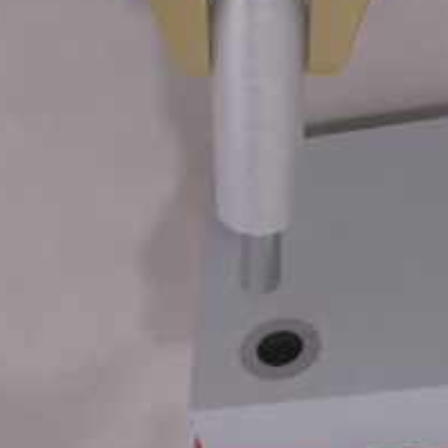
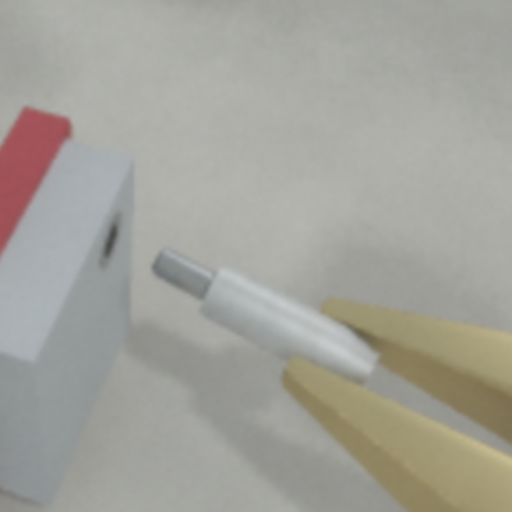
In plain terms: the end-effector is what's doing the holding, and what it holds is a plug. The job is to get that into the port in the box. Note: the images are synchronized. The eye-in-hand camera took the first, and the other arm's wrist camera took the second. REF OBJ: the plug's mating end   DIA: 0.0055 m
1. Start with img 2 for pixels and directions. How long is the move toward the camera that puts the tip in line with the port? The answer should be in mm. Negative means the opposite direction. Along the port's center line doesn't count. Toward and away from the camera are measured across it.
+3
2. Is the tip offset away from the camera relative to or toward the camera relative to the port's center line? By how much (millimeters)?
Away, 3 mm
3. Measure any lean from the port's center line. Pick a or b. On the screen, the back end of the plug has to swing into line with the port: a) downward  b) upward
b
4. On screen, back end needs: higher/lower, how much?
Higher, 11°
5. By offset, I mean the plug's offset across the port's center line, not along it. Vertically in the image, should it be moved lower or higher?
Higher
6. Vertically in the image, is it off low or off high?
Low
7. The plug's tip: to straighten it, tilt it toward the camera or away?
Toward, by 2°.
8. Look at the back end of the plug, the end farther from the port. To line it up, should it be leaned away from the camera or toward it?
Away
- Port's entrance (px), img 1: (279, 348)
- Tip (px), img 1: (258, 285)
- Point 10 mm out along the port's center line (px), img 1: (266, 291)
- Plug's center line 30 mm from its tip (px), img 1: (258, 45)
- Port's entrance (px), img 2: (110, 240)
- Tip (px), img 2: (157, 259)
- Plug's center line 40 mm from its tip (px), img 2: (369, 372)
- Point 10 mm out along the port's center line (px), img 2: (165, 257)
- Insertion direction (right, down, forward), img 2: [-0.93, -0.28, 0.23]
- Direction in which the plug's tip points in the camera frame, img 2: [-0.85, -0.46, 0.27]
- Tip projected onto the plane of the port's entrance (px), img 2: (113, 246)
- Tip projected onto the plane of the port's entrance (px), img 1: (270, 331)
